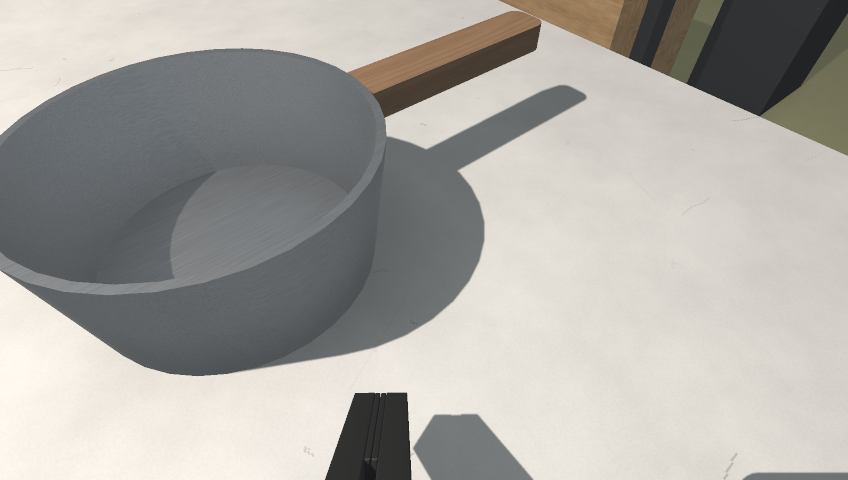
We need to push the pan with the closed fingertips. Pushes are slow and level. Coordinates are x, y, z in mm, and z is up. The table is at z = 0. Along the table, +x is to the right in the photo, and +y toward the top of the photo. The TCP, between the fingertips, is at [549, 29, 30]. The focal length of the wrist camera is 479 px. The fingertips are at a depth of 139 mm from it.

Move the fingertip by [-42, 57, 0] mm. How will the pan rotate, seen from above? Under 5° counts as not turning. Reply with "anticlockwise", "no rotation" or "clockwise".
no rotation

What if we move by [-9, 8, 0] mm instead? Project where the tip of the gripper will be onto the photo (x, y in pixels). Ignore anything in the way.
[351, 388]

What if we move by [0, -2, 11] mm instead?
[379, 407]

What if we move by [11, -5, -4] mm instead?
[418, 439]

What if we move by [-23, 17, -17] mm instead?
[318, 387]

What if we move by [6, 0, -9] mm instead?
[404, 427]

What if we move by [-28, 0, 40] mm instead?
[247, 343]
